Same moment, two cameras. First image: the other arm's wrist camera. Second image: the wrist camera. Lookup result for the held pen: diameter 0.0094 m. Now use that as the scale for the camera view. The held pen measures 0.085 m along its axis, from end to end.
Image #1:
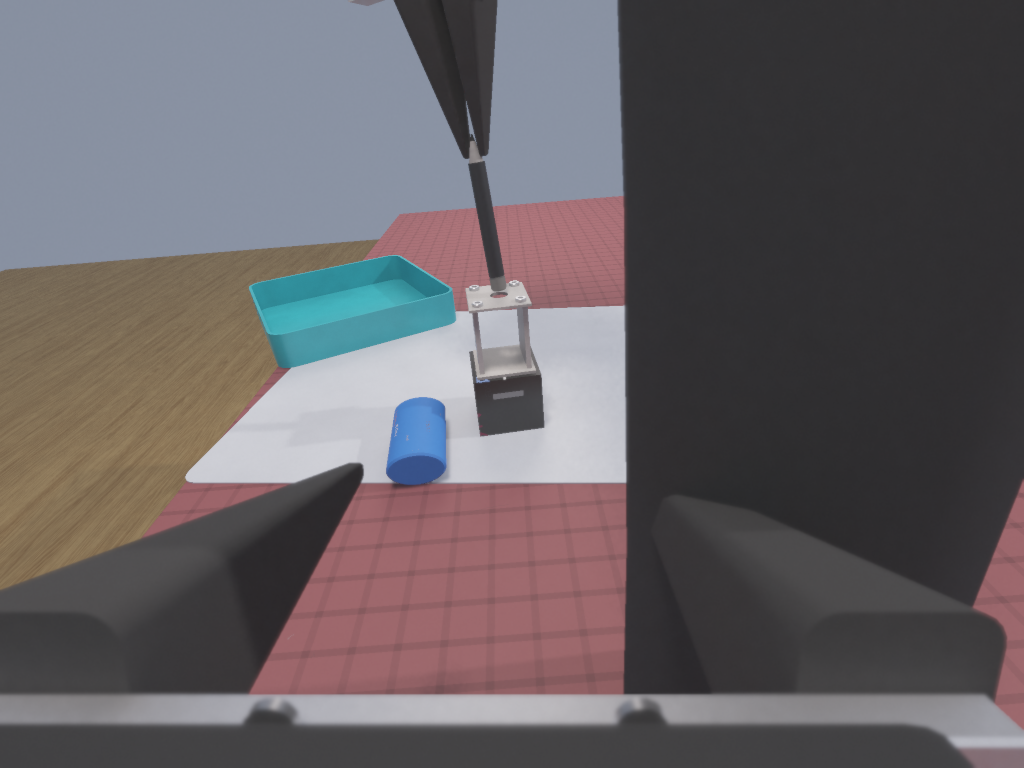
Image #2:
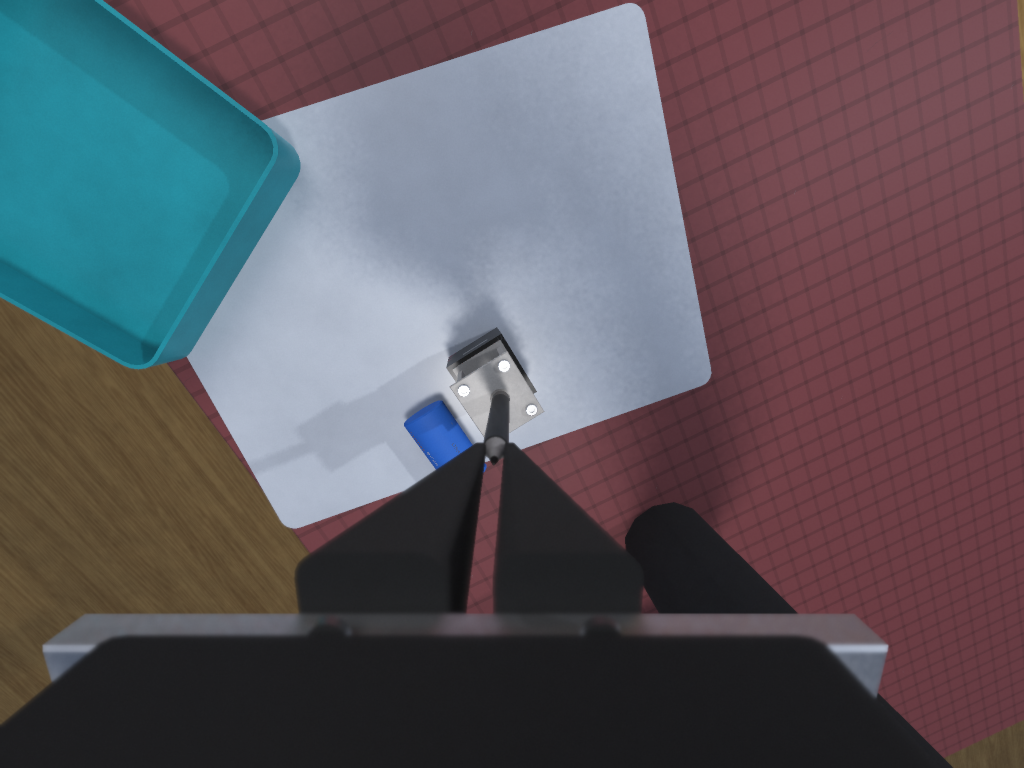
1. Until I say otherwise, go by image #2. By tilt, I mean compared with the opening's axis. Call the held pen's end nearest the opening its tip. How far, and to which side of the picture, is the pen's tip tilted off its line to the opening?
6° to the right

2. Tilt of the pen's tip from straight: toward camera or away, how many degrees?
Away, 4°

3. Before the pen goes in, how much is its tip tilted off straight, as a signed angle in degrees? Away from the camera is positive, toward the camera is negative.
+4°
